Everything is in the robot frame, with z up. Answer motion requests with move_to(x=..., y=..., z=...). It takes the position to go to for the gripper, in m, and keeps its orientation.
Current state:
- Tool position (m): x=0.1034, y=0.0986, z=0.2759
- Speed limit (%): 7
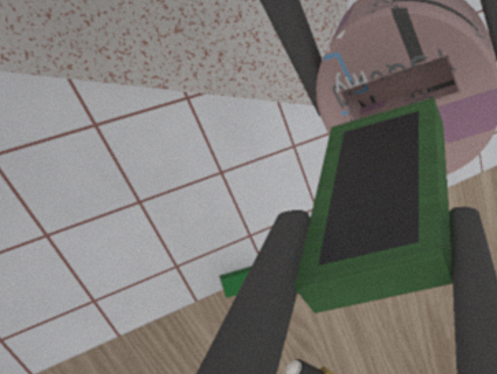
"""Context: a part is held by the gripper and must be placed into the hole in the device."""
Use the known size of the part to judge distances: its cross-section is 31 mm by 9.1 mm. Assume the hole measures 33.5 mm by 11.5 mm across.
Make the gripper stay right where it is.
move_to(x=0.1034, y=0.0986, z=0.2759)
